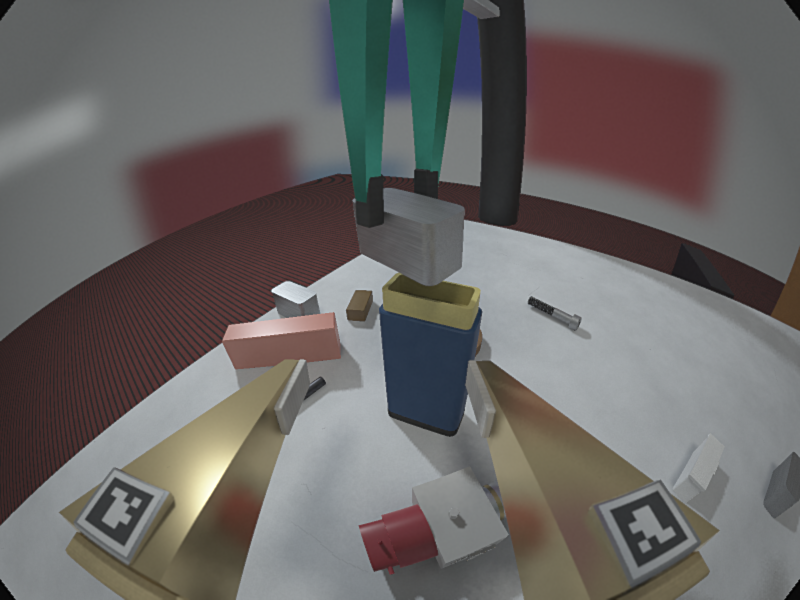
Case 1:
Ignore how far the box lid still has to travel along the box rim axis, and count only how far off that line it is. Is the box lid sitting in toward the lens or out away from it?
out
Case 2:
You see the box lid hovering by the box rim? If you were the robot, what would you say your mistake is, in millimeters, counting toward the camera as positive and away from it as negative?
-4.3 mm
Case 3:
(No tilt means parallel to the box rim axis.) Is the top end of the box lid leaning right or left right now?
Left
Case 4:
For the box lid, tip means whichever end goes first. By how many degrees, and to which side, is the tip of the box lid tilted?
2° to the right
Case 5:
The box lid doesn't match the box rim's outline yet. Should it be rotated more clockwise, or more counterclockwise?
It should be rotated more counterclockwise.
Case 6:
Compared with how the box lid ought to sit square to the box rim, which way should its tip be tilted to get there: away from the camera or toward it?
Toward it
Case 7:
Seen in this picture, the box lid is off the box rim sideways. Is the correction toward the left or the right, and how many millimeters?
Toward the right, 9.2 mm
